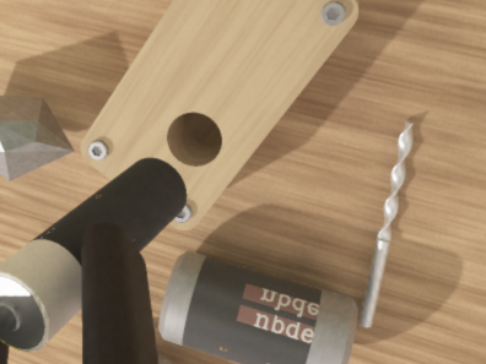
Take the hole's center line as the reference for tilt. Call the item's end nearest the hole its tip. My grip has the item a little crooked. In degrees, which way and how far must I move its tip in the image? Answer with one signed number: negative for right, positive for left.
12°
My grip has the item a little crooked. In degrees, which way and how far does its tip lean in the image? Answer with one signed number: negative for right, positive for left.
-12°
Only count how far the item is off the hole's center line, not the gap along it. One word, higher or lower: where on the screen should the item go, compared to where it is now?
lower
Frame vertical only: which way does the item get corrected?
Toward the bottom
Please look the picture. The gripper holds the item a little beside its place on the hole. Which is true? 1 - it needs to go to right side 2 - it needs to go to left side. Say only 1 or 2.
2
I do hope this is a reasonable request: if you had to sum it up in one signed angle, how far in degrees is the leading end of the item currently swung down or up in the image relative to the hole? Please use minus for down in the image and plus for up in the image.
+7°
